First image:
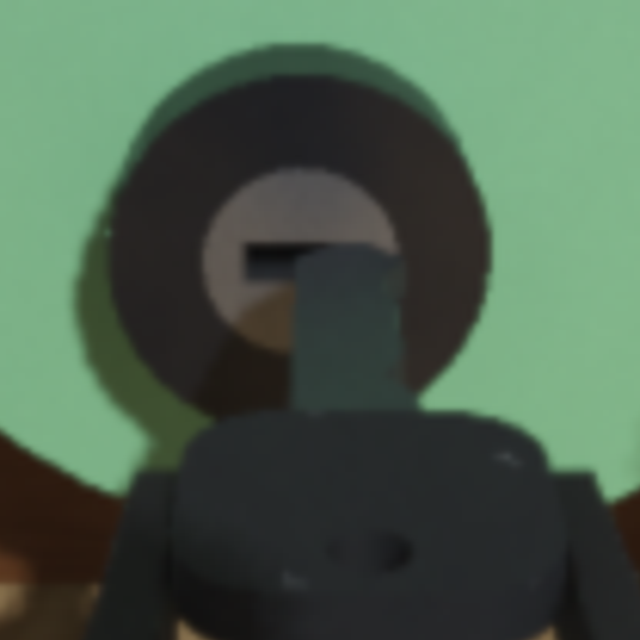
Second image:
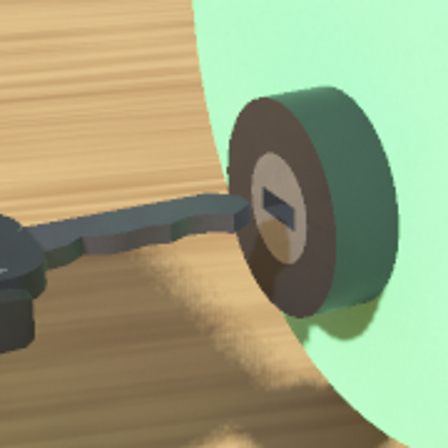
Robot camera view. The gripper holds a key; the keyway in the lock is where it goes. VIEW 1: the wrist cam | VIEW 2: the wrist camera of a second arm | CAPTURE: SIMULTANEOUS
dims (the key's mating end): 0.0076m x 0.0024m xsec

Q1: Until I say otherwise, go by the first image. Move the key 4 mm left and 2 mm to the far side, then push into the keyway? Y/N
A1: No. Swing the key's rear end 3 degrees right, pivoting on its leading end. Then make that move, and guide it straight in.
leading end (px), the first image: x=352, y=260
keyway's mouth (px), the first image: x=300, y=262
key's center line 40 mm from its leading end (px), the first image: x=369, y=571
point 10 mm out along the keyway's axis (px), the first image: x=307, y=317
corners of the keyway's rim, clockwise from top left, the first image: x=241, y=243, x=359, y=241, x=359, y=281, x=242, y=283
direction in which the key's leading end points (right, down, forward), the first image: [0.00, -0.37, 0.93]
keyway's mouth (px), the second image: x=278, y=208
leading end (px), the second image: x=245, y=208
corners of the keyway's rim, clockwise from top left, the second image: x=262, y=185, x=295, y=209, x=295, y=232, x=262, y=208
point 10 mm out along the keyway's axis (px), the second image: x=204, y=224
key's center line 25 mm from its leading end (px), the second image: x=42, y=248
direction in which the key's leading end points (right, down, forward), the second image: [0.91, -0.19, 0.37]
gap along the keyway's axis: 6 mm
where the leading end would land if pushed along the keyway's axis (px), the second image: x=292, y=199
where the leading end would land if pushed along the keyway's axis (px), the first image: x=346, y=228
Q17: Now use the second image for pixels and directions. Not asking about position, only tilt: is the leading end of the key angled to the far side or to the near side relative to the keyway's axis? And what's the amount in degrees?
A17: near side, 3 degrees
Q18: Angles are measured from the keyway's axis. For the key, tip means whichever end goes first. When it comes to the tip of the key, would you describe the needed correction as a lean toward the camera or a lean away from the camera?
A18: Away
